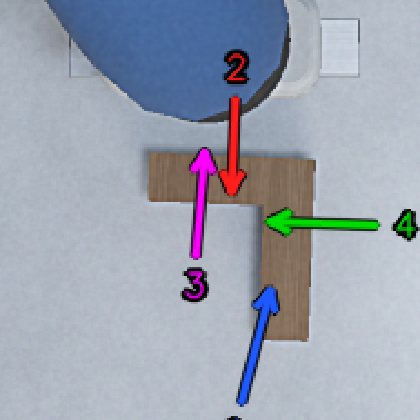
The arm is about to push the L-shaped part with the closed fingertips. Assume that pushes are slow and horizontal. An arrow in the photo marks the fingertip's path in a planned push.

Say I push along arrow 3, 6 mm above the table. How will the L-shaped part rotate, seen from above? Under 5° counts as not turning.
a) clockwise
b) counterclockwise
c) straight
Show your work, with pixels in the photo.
The push goes from (196, 255) to (204, 152).
In the photo, it goes mostly up.
The center of mass is at (256, 221).
The push's line passes left of the center of mass.
Pushing up, left of the center of mass, turns it clockwise.
Answer: a
